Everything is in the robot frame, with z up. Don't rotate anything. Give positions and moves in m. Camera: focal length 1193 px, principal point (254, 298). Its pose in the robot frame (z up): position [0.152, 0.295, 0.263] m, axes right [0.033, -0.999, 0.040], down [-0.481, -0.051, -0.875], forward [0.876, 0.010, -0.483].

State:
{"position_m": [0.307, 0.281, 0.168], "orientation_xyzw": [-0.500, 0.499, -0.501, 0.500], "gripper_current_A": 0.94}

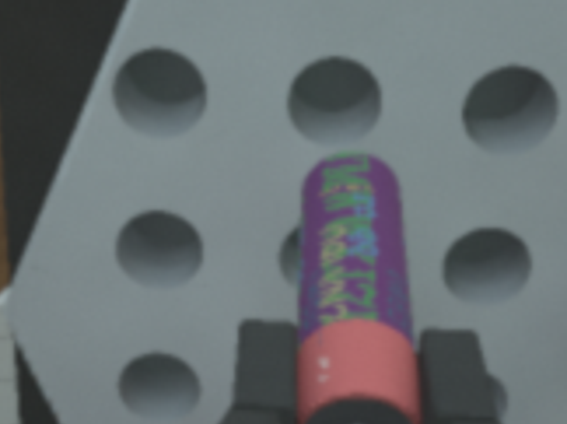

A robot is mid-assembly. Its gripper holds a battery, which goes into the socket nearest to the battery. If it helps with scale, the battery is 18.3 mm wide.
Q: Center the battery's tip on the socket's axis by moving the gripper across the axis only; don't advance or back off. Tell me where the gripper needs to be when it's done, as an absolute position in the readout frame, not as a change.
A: [0.307, 0.284, 0.177]
